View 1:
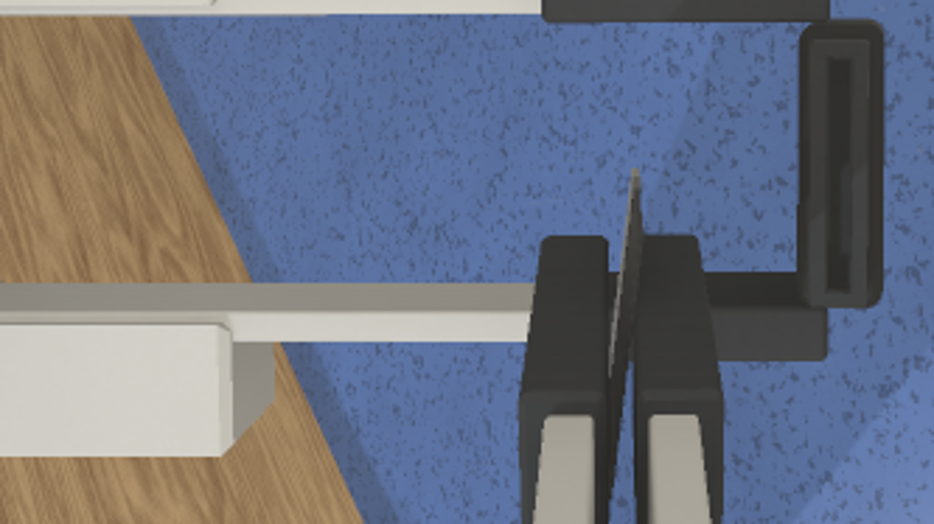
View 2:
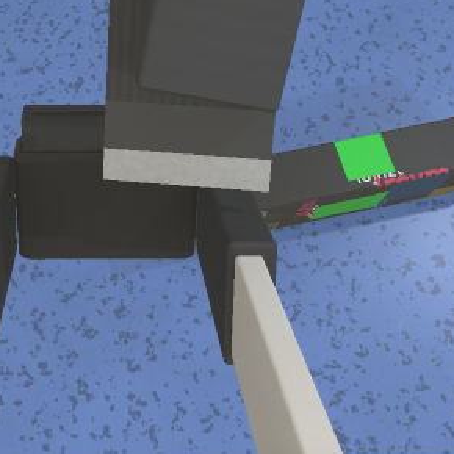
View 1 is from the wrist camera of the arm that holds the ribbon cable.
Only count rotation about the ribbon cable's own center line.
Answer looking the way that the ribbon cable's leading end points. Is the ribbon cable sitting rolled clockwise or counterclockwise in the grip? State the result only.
clockwise

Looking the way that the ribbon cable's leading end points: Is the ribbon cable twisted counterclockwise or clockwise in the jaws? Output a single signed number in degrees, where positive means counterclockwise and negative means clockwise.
-7
